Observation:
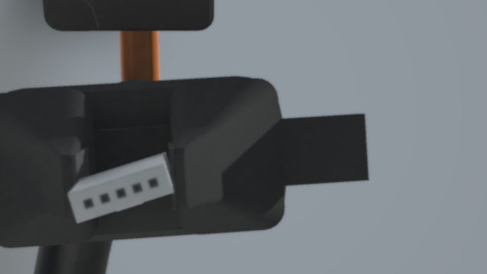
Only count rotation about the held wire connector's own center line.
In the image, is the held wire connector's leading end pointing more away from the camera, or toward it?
toward
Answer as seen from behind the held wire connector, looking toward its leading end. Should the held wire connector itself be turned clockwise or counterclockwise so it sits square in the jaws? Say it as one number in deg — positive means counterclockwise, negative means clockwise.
14
